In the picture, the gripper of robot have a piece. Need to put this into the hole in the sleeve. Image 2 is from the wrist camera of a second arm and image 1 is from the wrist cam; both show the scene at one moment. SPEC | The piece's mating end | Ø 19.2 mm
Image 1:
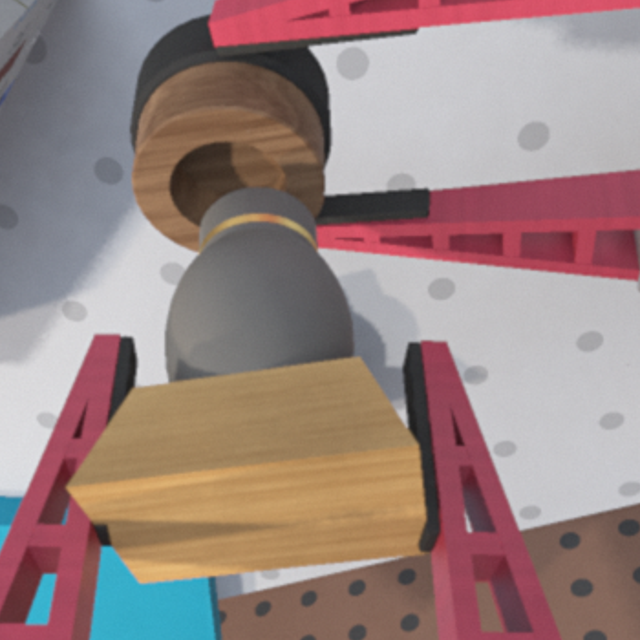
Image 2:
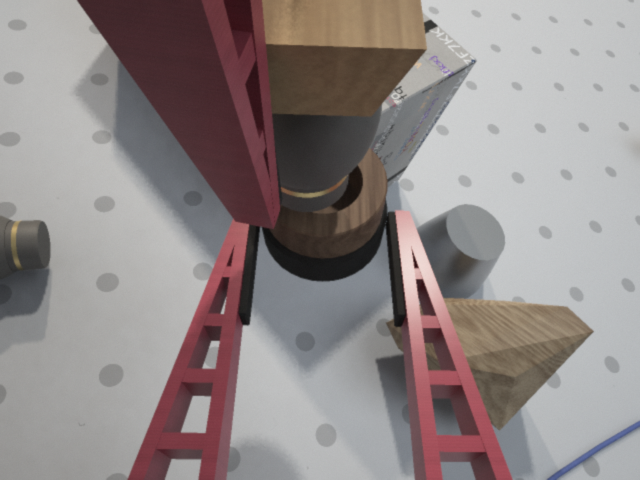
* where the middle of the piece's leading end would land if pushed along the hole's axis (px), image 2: (307, 194)
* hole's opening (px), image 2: (323, 179)
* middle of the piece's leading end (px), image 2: (306, 178)
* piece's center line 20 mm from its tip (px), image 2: (306, 118)
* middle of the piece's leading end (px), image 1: (258, 231)
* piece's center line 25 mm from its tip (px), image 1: (259, 347)
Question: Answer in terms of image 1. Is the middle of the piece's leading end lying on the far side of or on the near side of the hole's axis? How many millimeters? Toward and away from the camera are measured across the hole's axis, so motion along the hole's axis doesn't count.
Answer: 2.7 mm to the far side
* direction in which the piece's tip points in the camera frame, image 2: [-0.03, 0.45, 0.89]
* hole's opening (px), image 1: (228, 190)
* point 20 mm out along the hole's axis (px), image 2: (323, 123)
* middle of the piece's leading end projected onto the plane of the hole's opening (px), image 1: (259, 204)
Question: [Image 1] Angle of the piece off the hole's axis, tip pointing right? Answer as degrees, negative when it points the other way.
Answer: -1
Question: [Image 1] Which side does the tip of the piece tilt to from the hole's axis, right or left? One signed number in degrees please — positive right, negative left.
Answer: -1
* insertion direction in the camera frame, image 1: [0.00, -0.82, 0.57]
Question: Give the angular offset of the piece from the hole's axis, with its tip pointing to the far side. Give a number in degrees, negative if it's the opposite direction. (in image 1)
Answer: 2
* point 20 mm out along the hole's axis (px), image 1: (224, 279)
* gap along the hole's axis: 6.5 mm
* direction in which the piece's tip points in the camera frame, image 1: [-0.02, -0.81, 0.59]
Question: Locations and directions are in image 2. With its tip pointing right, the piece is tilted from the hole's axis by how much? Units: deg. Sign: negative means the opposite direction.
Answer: -1
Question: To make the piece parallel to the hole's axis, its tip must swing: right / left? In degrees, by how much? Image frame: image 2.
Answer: 1° right
